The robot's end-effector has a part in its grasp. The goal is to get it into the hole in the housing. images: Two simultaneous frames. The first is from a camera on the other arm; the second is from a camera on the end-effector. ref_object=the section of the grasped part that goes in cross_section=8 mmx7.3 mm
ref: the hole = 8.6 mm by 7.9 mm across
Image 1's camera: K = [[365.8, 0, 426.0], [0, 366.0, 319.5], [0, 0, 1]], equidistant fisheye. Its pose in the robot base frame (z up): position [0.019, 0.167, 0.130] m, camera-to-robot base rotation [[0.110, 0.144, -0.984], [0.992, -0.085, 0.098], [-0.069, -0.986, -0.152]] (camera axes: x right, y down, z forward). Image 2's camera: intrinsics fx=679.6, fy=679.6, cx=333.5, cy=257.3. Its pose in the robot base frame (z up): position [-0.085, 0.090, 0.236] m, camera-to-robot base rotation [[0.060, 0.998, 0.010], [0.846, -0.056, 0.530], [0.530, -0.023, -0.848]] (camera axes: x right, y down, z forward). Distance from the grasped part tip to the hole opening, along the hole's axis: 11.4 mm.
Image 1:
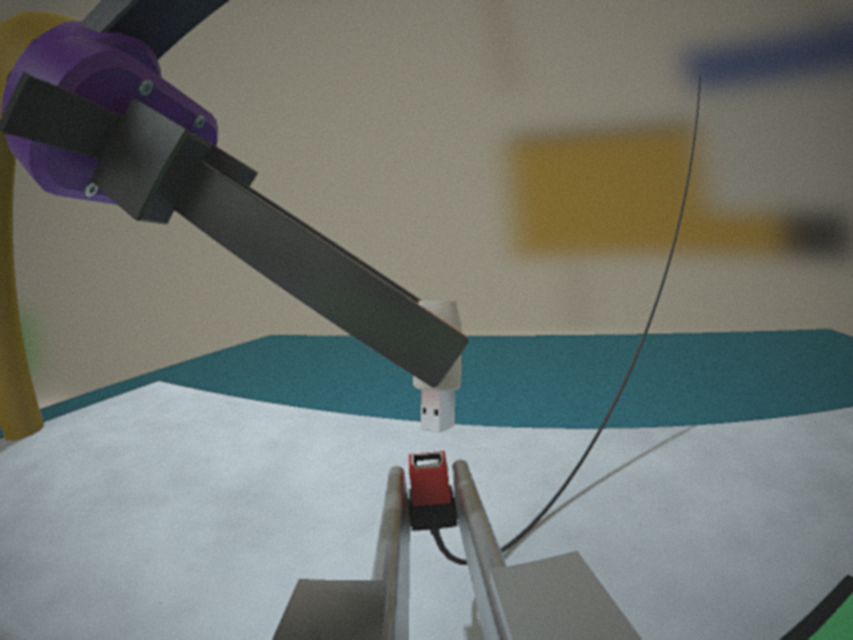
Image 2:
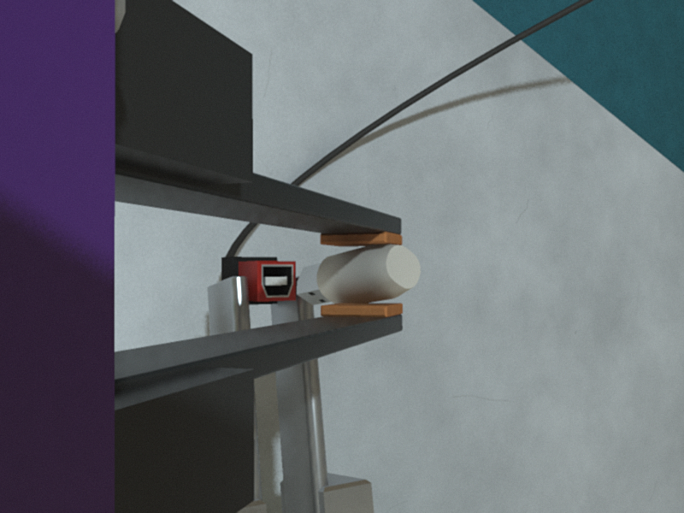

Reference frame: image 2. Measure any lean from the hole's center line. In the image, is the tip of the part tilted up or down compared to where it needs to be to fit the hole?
down

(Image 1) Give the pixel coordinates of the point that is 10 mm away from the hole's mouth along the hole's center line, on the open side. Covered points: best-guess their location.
[424, 431]

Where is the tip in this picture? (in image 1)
[436, 427]

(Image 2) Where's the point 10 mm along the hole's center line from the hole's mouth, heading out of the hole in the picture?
[294, 281]

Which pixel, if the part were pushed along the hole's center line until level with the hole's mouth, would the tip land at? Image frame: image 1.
[439, 461]

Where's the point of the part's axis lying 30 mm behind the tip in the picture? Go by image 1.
[437, 322]

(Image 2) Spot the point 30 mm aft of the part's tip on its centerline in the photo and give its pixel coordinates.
[385, 270]

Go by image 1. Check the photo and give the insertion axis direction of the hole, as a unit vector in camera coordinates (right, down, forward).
[0.09, 0.98, 0.15]

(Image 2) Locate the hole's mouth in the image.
[277, 280]

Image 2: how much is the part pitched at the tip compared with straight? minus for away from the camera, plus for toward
+6°

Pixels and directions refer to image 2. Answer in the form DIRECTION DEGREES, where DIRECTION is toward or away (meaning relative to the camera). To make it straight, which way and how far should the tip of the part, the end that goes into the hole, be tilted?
away 6

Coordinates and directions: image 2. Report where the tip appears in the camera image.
[309, 287]

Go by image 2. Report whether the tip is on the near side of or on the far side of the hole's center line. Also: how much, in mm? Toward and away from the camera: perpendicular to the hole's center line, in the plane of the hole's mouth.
Far side, 3.5 mm

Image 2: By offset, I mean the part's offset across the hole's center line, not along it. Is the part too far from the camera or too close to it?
Too far from the camera, by 3.5 mm.

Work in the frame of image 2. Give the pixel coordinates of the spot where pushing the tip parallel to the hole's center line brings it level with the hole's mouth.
[288, 287]

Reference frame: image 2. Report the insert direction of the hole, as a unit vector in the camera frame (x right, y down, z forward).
[-0.51, 0.03, 0.86]

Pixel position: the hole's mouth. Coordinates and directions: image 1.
[427, 460]

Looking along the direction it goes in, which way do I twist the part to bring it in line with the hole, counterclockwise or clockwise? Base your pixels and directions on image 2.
Twist it 31° counterclockwise.

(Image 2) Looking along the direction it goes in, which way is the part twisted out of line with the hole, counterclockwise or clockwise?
It's twisted 31° clockwise out of line.
